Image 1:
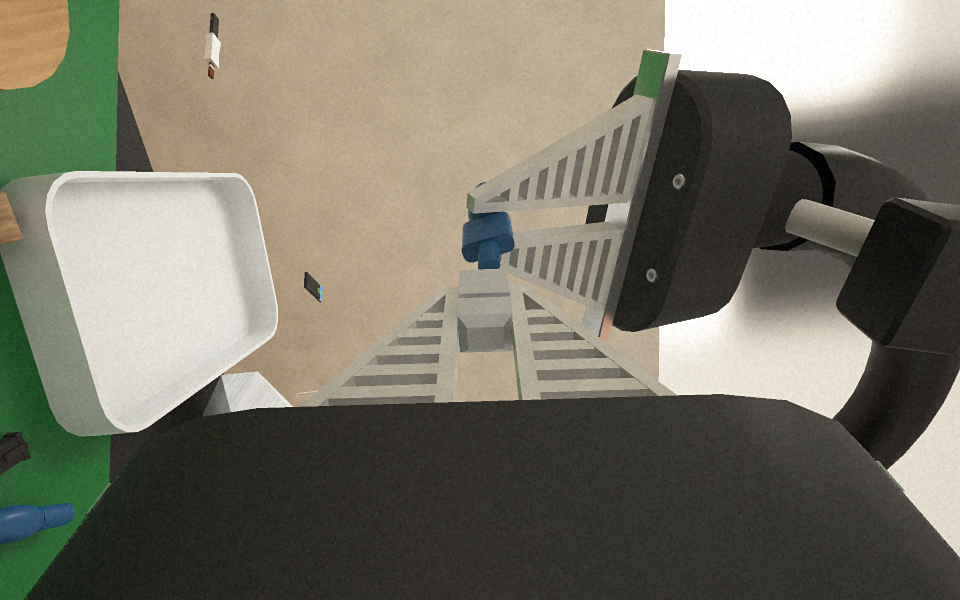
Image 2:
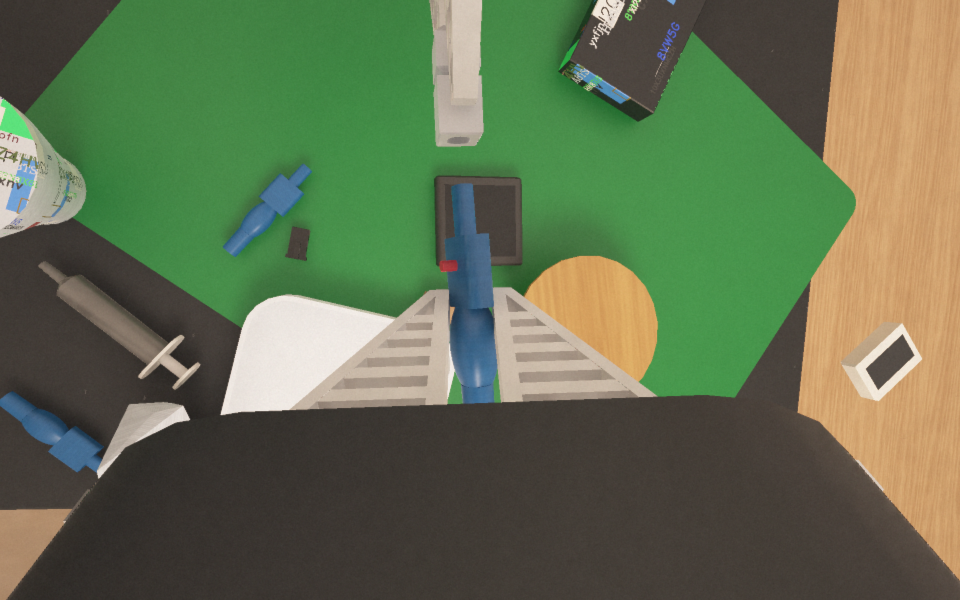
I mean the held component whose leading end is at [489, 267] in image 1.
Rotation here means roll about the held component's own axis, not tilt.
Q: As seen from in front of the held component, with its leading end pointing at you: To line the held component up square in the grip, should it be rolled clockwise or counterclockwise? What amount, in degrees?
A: clockwise, 23°
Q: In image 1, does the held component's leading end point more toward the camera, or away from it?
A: toward
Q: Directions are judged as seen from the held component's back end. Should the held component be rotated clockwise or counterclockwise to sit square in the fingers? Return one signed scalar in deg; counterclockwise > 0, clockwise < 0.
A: 23
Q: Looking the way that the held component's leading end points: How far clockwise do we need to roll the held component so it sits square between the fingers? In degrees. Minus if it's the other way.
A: -23
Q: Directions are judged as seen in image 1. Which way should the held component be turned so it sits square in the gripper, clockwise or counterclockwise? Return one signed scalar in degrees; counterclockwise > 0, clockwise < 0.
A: -23
